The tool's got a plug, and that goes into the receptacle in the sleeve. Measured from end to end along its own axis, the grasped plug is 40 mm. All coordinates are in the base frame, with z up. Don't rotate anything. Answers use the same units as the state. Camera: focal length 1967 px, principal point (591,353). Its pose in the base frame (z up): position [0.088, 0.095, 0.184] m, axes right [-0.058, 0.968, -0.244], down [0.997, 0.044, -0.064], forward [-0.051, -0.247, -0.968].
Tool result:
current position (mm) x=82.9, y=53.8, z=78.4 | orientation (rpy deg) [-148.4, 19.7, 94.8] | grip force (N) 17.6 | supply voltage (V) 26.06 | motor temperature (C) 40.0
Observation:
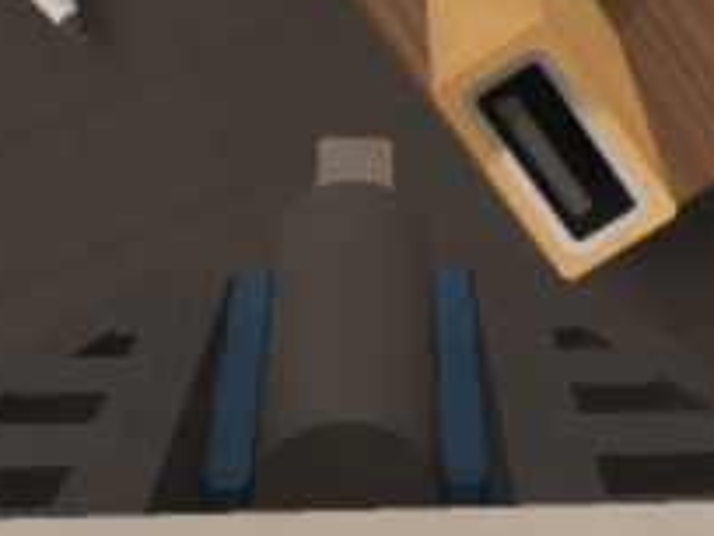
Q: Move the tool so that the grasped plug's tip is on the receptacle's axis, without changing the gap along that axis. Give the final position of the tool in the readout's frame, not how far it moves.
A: x=78.6, y=66.4, z=75.8
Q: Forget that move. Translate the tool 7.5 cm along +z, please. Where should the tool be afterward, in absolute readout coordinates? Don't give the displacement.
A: x=82.9, y=53.8, z=153.4
